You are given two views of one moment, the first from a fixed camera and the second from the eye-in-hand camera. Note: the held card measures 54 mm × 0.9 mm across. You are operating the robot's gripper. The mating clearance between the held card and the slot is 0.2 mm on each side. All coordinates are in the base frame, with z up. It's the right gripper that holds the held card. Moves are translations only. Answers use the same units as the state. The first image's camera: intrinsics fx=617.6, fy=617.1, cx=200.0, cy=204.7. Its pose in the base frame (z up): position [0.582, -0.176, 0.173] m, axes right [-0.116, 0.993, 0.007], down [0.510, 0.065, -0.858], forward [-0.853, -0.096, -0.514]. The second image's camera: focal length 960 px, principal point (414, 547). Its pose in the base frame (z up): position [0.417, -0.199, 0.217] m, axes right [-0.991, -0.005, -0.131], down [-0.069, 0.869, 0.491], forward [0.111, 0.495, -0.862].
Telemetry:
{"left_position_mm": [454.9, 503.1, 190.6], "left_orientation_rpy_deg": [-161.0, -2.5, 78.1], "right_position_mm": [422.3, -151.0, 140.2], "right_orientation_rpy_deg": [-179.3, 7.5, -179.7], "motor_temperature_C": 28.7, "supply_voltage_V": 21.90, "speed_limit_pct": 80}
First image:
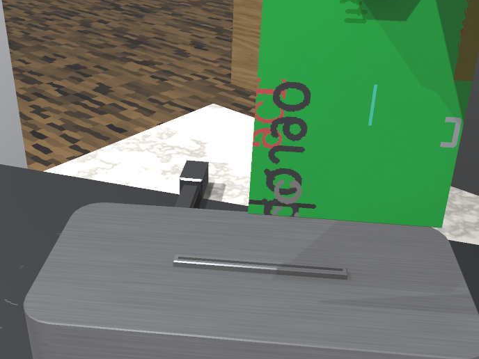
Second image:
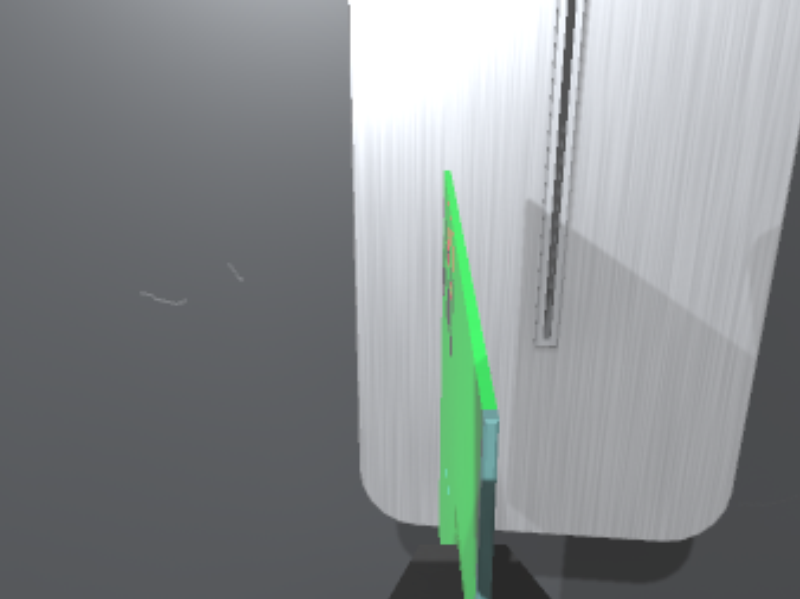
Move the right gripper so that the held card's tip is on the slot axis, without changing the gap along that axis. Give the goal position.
[407.2, -173.6, 140.2]
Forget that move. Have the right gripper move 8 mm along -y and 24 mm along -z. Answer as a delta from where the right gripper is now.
[0.0, -8.0, -24.0]
